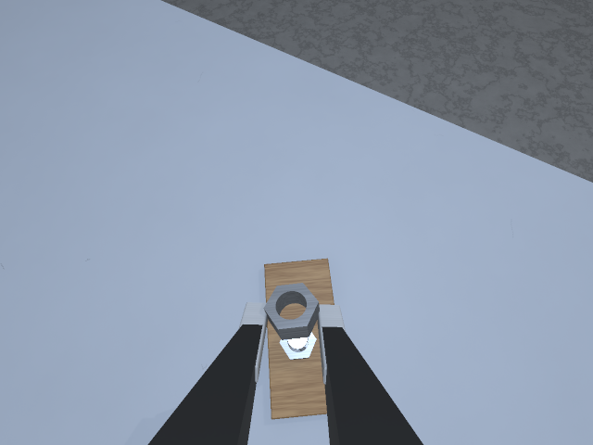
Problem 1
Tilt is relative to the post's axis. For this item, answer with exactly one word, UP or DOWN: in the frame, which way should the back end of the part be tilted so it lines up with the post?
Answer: DOWN
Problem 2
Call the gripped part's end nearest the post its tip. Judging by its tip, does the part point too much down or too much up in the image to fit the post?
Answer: down
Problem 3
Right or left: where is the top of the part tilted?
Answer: left
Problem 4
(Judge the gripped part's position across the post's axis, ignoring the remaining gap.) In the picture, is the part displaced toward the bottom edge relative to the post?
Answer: No
